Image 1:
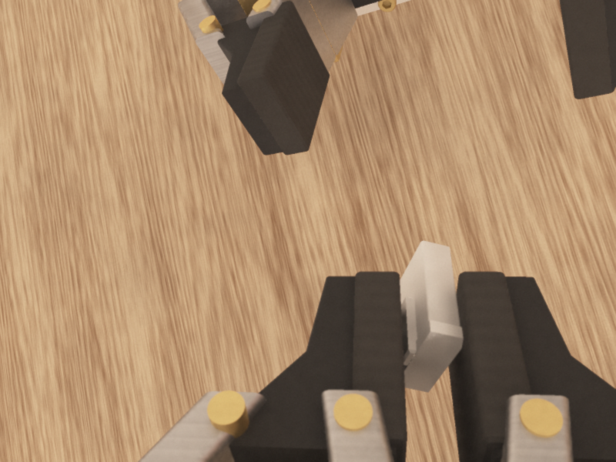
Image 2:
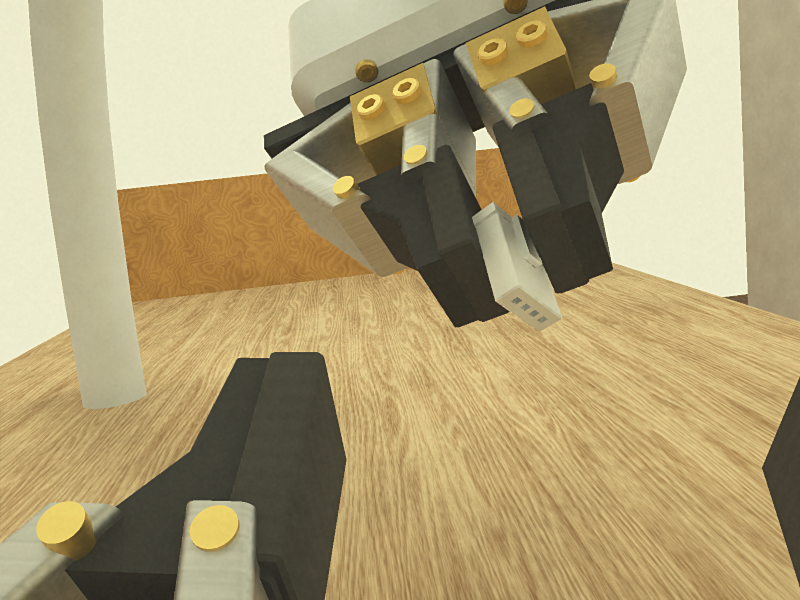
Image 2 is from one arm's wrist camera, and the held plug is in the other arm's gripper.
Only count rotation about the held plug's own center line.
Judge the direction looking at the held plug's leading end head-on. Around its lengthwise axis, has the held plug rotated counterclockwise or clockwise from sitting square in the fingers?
counterclockwise
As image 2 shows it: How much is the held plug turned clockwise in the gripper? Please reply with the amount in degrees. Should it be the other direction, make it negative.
-18.6
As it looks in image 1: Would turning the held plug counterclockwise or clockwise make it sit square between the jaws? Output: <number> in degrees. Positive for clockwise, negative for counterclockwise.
-18.6
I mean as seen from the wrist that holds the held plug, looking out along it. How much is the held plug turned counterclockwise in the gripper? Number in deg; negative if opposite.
-18.6
